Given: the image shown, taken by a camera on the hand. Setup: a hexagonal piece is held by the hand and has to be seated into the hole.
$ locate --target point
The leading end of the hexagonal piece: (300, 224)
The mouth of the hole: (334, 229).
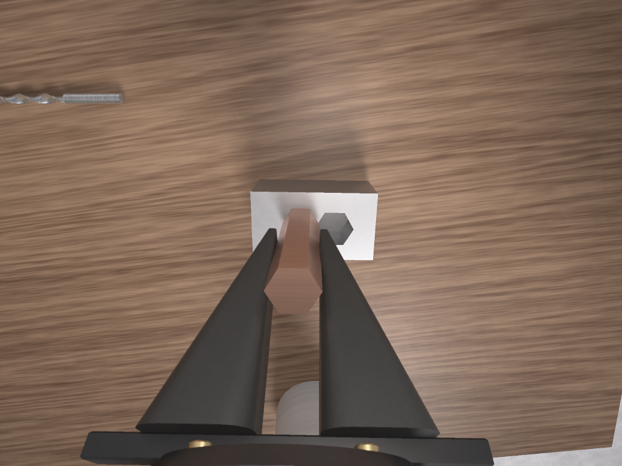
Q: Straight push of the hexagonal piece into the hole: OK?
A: Not yet. Shift the hexagonal piece 15 mm right and 4 mm away from the camera. Then push it straight in.

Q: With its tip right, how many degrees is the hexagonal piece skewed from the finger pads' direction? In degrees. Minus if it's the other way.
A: 0

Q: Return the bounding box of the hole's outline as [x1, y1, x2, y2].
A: [315, 212, 352, 245]

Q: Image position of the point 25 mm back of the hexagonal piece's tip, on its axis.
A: (298, 244)

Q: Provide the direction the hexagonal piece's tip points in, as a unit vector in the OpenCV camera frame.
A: [0.01, -0.33, 0.94]

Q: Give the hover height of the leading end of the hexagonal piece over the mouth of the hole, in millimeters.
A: 2

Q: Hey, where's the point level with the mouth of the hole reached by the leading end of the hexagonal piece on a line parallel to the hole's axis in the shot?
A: (300, 222)

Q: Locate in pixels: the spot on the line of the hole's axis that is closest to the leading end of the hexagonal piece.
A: (334, 230)
